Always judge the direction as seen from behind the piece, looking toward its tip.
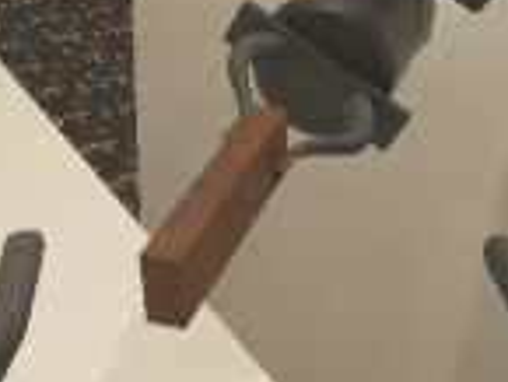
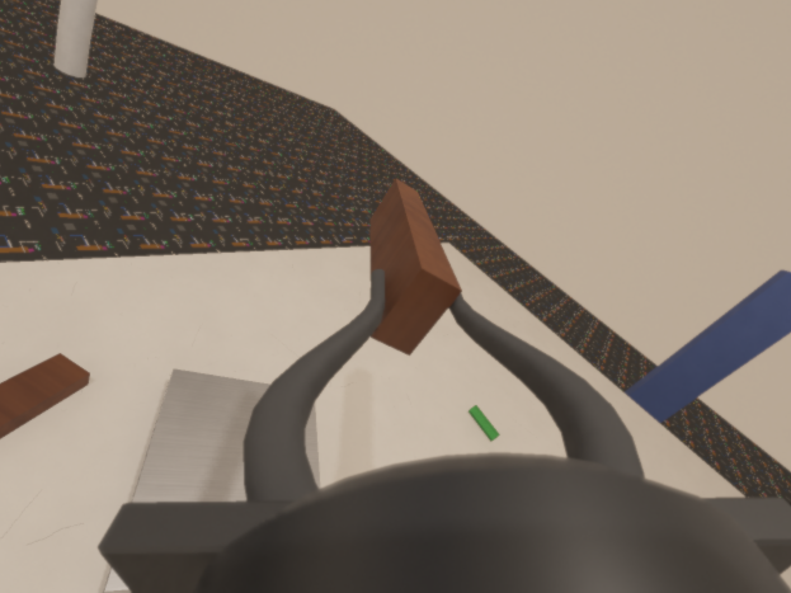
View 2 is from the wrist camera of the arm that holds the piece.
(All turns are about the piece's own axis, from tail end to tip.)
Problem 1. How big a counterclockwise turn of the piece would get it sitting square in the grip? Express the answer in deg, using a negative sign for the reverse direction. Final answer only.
+31
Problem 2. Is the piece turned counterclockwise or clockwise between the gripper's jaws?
Clockwise
